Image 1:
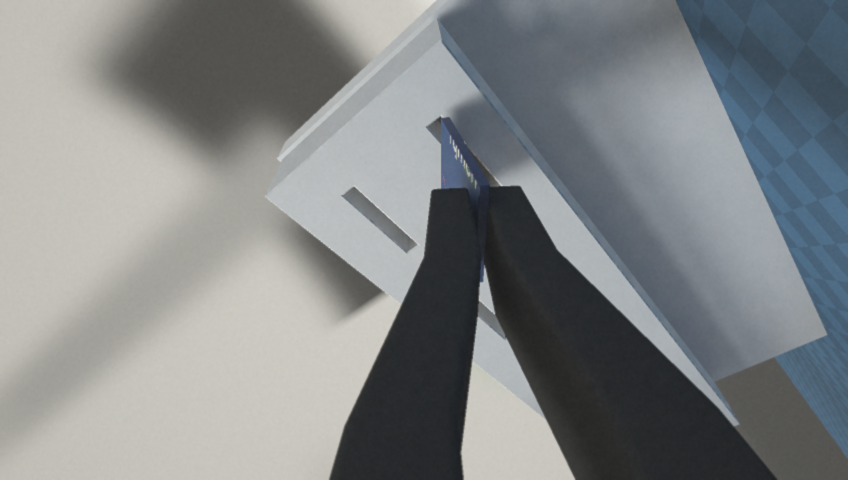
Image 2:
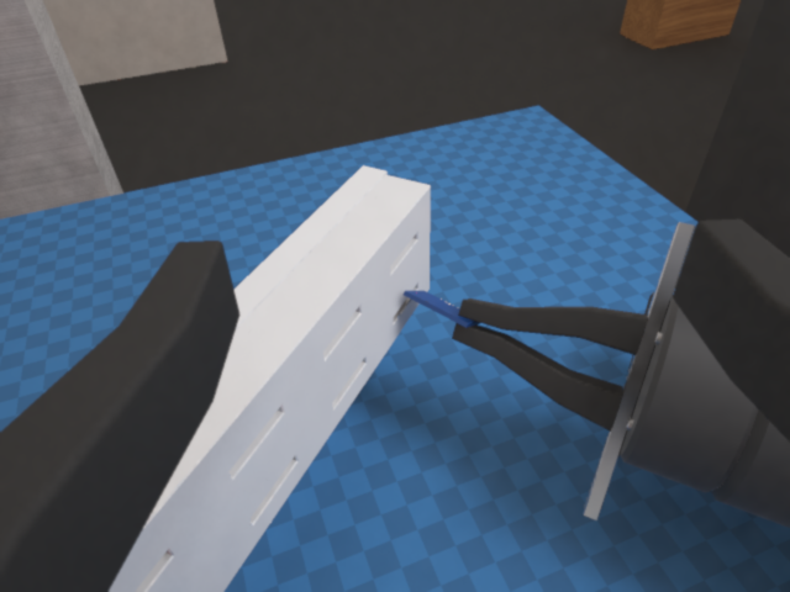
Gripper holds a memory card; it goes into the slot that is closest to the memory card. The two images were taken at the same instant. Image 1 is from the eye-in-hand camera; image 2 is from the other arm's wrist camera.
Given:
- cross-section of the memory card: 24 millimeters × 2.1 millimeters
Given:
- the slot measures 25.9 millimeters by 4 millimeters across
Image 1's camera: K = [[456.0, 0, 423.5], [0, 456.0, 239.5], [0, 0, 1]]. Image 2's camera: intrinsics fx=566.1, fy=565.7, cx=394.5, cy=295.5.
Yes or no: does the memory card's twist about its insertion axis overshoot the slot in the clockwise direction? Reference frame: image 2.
Yes
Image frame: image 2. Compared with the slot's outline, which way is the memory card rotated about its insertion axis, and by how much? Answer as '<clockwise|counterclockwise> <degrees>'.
clockwise 38.5
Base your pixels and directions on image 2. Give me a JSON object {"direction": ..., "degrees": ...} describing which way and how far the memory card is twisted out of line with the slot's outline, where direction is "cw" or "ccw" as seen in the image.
{"direction": "cw", "degrees": 38.5}
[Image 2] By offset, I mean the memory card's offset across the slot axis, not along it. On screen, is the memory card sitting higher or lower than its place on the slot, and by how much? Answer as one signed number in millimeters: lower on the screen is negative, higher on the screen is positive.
+5.6 mm
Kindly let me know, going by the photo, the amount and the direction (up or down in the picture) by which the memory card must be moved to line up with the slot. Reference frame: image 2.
Down, 5.6 mm
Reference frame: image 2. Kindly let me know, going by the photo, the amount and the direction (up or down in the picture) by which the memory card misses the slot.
Up, 5.6 mm
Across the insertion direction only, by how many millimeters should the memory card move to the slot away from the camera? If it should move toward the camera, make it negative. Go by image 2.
+0.6 mm
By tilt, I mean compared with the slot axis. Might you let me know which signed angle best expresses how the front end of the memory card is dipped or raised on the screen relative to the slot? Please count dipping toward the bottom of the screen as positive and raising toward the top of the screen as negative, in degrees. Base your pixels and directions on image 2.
-9.3°
